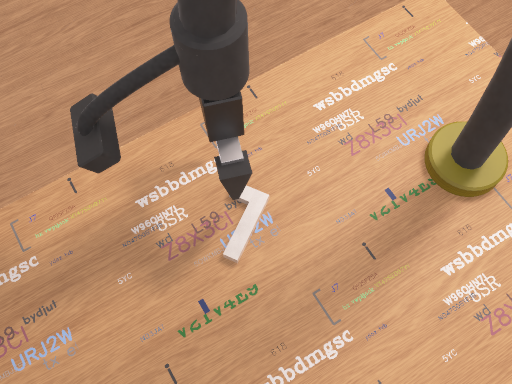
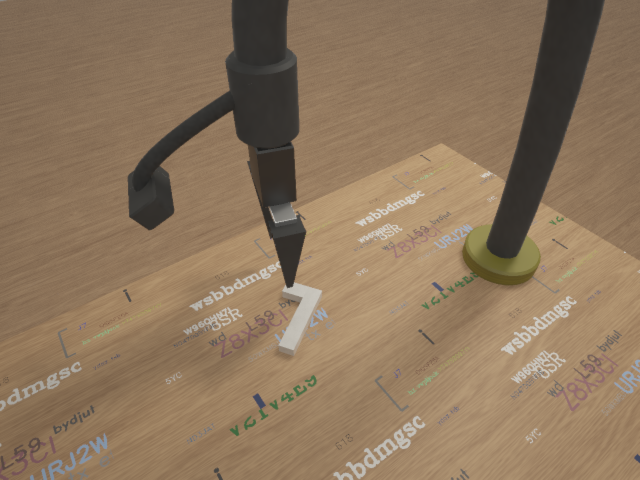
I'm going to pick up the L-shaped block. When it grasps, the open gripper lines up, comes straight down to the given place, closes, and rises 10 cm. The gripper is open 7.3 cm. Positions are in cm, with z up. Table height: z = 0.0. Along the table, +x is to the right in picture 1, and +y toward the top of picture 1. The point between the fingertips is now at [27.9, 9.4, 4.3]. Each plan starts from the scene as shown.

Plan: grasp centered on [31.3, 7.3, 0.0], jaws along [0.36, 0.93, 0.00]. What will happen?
A finger hits the L-shaped block on the way in.

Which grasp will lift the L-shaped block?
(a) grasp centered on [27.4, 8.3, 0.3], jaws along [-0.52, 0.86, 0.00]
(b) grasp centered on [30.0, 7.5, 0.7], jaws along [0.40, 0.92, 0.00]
(b)

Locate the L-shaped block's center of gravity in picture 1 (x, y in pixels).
[245, 217]

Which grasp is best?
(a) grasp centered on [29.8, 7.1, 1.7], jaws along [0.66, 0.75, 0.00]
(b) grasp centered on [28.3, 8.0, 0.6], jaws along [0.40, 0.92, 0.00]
(b)

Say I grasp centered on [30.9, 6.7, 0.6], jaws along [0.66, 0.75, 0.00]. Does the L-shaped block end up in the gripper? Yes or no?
Yes

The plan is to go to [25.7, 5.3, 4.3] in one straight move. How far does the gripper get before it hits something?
All the way
